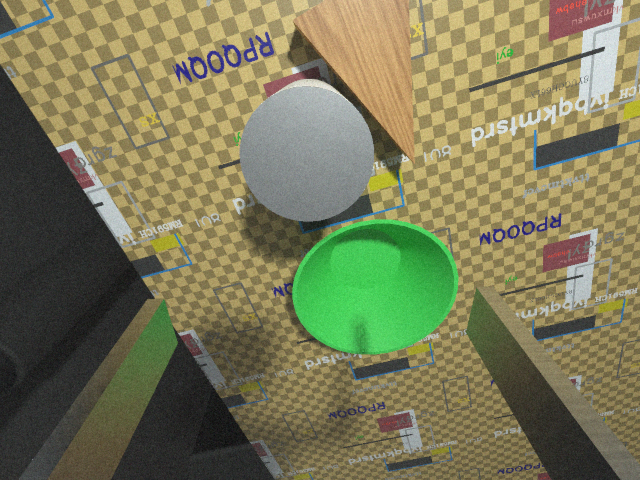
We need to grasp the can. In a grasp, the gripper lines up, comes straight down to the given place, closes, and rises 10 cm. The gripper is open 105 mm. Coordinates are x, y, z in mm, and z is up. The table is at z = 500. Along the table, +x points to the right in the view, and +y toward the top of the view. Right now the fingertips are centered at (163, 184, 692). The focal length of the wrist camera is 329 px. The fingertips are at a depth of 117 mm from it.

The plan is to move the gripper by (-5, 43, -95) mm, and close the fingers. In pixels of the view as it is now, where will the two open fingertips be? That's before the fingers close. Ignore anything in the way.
(212, 140) and (403, 133)

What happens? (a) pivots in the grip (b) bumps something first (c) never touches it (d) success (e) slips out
d

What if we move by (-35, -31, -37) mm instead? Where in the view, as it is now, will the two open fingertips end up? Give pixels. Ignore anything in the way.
(142, 318) and (354, 310)

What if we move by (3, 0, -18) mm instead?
(196, 287) and (456, 278)

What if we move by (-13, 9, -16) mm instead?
(148, 273) and (422, 264)
